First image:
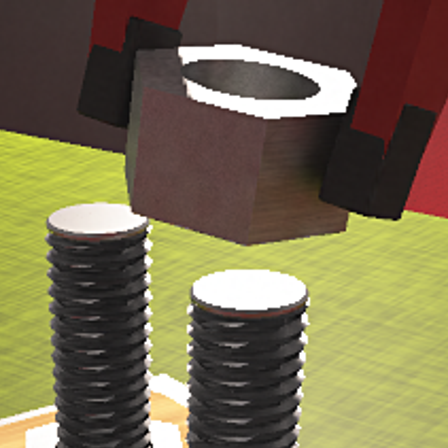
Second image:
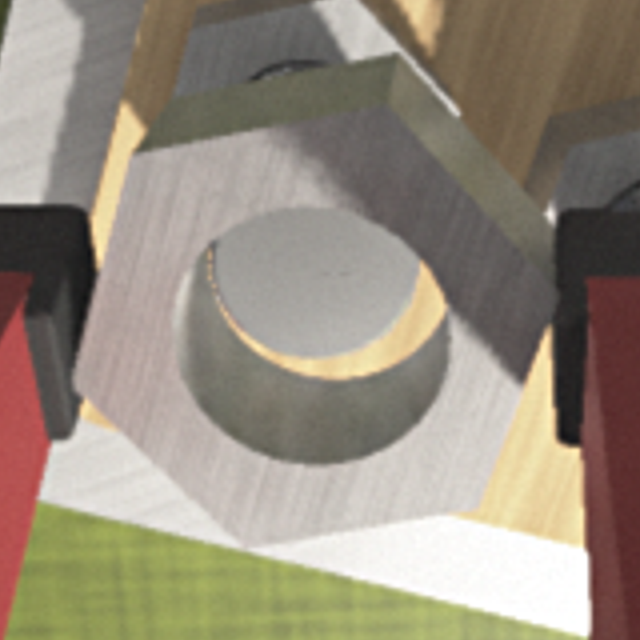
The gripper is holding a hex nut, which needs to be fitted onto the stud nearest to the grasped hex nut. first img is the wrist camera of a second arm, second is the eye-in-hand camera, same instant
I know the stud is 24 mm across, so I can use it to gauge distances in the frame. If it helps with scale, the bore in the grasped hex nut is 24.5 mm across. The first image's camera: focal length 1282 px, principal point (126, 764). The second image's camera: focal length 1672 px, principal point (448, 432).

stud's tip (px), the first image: (249, 288)
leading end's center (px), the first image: (231, 201)
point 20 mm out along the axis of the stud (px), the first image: (254, 178)
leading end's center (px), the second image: (331, 264)
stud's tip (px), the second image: (315, 263)
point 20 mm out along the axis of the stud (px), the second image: (321, 323)
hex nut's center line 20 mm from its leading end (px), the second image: (312, 339)
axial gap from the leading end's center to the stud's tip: 0.0170 m
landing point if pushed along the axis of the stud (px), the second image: (325, 217)
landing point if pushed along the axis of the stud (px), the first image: (228, 295)
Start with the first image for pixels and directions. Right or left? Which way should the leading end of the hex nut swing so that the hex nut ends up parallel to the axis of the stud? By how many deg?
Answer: right, 7°
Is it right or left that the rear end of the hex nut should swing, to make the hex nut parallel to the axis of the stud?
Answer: left
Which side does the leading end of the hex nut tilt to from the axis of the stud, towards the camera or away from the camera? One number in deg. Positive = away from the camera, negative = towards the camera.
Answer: 2
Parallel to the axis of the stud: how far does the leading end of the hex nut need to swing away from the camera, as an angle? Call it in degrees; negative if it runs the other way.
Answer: -2
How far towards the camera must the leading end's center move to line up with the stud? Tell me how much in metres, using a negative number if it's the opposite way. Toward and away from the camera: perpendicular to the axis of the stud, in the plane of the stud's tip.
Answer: -0.0036
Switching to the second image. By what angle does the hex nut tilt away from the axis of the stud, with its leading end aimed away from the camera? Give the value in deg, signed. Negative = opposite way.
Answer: -2
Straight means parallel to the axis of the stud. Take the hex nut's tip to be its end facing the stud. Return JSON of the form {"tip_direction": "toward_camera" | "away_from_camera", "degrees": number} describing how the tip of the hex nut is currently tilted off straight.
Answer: {"tip_direction": "toward_camera", "degrees": 2}
